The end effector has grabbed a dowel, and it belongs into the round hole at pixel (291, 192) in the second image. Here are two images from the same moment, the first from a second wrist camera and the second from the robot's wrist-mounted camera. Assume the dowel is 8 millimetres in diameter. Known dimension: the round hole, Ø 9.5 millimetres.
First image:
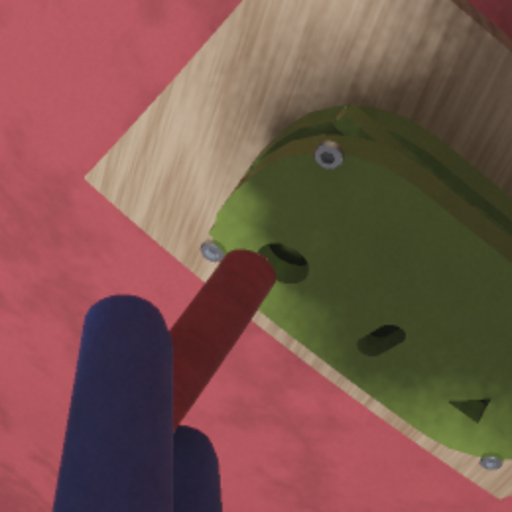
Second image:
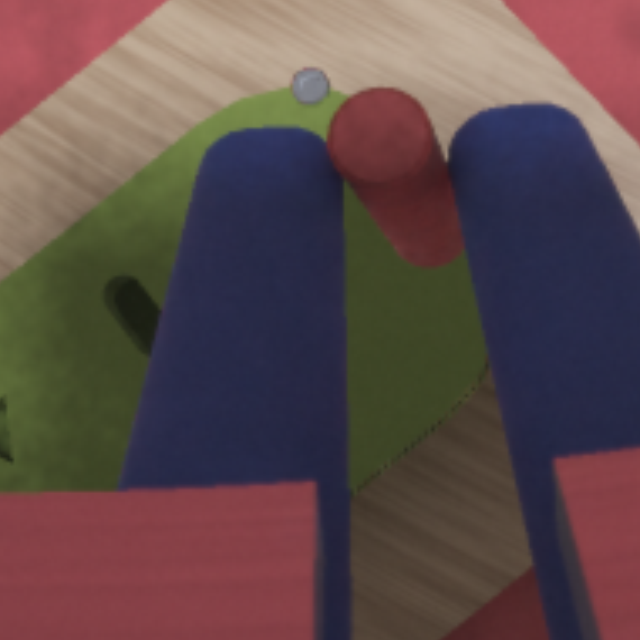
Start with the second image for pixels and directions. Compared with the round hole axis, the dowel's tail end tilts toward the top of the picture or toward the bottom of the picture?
up
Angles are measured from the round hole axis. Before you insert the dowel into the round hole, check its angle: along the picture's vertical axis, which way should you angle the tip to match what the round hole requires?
Up
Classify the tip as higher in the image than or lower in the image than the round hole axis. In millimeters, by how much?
8 mm lower
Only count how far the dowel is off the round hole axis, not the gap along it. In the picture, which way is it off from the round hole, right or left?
right
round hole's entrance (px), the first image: [282, 263]
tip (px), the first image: [251, 268]
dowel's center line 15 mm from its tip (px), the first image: [200, 340]
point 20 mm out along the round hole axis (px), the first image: [233, 344]
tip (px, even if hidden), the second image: [430, 229]
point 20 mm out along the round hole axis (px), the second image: [256, 161]
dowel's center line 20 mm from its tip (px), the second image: [408, 189]
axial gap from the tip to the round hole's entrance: 21 mm
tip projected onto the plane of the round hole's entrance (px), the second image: [446, 253]
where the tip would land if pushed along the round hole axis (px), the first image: [302, 183]
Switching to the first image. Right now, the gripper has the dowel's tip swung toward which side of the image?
Right
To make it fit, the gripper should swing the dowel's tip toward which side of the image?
Left
